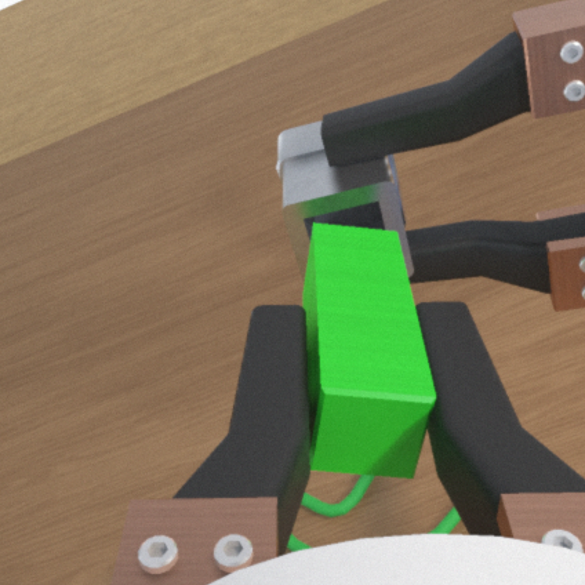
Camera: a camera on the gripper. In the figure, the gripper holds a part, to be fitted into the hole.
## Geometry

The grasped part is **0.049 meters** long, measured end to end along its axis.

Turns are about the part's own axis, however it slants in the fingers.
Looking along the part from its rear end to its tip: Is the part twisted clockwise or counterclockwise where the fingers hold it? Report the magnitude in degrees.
clockwise, 8°

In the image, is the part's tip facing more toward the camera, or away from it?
away

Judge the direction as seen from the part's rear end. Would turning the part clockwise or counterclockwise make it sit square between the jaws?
counterclockwise

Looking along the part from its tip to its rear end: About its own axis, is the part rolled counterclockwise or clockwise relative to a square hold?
counterclockwise
